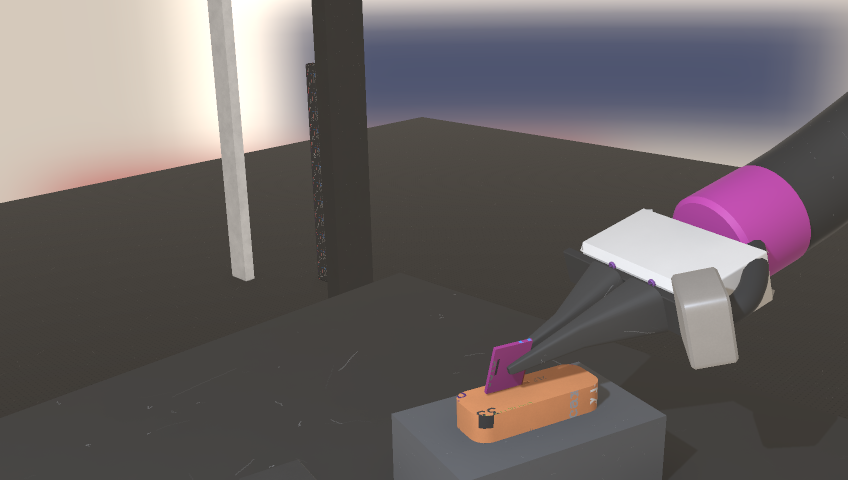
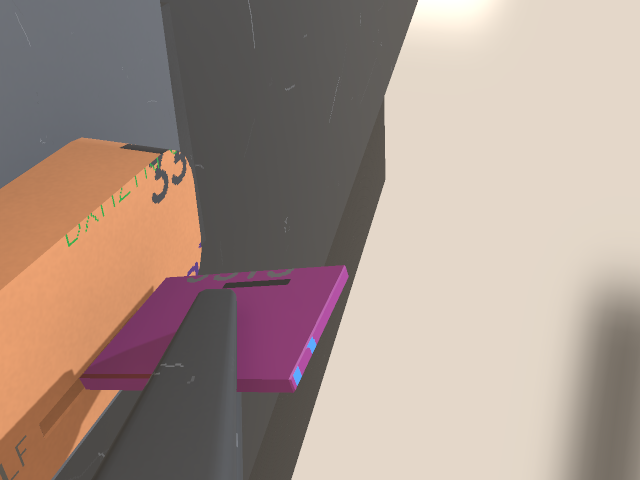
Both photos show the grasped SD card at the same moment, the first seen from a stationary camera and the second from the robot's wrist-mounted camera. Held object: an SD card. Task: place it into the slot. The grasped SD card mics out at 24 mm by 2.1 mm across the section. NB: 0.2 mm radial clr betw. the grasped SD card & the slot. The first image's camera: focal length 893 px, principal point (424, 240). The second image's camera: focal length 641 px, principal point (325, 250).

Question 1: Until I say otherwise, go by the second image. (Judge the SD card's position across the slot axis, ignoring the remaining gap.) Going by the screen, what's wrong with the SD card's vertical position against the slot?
It's high
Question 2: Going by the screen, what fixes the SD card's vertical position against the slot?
Bring it lower
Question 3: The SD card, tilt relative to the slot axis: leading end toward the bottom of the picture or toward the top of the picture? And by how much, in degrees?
down, 10.5 degrees
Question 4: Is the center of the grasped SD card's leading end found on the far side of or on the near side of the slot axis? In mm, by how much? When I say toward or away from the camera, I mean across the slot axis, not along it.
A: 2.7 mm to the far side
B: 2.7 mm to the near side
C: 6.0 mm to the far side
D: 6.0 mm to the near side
A
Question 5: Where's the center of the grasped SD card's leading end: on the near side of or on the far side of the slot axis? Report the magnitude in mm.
far side, 2.7 mm
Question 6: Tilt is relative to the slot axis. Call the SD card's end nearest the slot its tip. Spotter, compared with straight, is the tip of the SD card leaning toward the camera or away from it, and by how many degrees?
Away from the camera, 12.6°
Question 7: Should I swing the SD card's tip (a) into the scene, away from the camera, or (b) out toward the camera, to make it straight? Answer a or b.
b
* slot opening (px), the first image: (510, 386)
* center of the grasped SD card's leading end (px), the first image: (503, 388)
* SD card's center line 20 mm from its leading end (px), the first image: (509, 360)
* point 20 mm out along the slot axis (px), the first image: (511, 354)
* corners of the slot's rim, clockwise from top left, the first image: (491, 390), (527, 380), (530, 382), (493, 392)
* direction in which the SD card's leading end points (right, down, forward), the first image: [-0.12, 0.84, 0.53]
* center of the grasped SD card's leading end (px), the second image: (128, 328)
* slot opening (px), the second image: (96, 366)
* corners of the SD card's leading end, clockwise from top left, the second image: (165, 277), (170, 287), (84, 389), (78, 378)
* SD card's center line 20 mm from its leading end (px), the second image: (243, 324)
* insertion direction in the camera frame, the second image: [-0.96, -0.16, 0.24]
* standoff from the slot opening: 1.7 mm
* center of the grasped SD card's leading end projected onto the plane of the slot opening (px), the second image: (118, 326)
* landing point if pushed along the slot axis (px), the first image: (503, 391)
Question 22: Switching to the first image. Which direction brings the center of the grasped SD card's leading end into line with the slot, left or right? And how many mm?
right, 4.2 mm
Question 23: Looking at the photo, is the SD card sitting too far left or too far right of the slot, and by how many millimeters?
Too far left, 4.2 mm
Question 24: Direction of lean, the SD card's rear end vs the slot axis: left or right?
right
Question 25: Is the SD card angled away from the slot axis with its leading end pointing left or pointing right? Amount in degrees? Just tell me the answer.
left, 9.4 degrees
